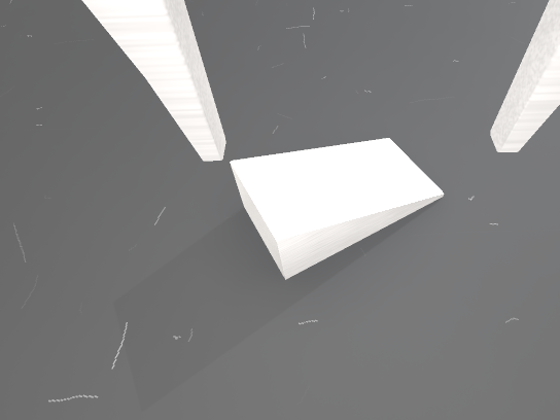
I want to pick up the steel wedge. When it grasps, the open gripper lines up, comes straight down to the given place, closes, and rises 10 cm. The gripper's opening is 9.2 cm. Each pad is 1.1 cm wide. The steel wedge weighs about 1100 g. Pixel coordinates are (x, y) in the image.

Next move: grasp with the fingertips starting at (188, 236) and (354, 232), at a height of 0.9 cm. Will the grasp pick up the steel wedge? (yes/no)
no
